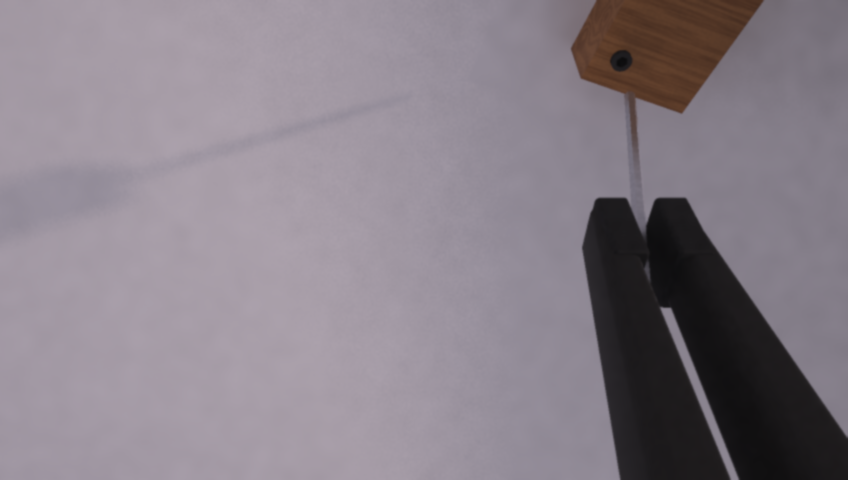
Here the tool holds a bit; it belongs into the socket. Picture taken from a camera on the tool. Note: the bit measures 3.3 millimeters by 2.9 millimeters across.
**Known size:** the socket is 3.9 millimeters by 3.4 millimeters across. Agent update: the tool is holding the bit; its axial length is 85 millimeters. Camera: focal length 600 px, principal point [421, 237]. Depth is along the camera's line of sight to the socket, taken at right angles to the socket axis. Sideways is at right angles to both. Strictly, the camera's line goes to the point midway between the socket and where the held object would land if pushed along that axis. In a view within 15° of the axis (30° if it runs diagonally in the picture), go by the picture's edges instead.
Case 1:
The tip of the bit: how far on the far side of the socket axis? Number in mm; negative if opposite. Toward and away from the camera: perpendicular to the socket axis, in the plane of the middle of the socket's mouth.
1.8
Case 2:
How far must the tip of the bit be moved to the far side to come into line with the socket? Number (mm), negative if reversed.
-1.8
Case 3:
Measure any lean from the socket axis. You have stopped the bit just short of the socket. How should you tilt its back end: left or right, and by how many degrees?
Right, 9°
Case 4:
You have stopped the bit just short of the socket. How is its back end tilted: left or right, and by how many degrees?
Left, 9°
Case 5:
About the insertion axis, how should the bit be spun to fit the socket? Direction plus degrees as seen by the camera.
CW 19°
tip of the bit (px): [629, 95]
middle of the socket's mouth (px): [621, 62]
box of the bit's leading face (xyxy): [624, 91, 635, 99]
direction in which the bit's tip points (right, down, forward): [0.21, -0.68, 0.71]
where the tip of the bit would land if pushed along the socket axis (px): [618, 69]
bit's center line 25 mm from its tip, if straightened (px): [649, 140]
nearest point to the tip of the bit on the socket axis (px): [633, 88]
